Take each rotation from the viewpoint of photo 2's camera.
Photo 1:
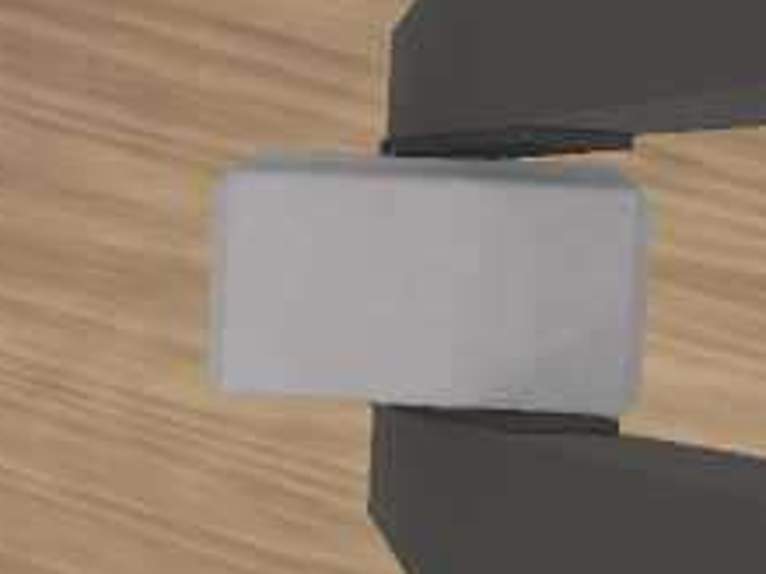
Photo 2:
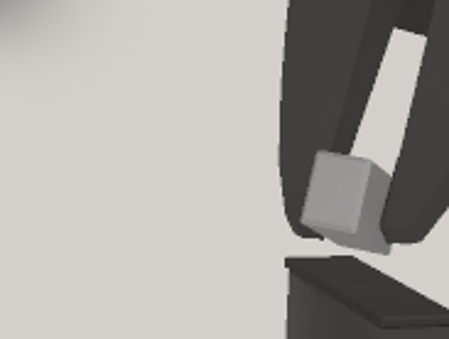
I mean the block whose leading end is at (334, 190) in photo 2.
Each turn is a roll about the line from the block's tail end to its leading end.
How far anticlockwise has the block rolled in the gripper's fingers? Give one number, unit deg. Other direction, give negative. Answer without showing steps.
-8
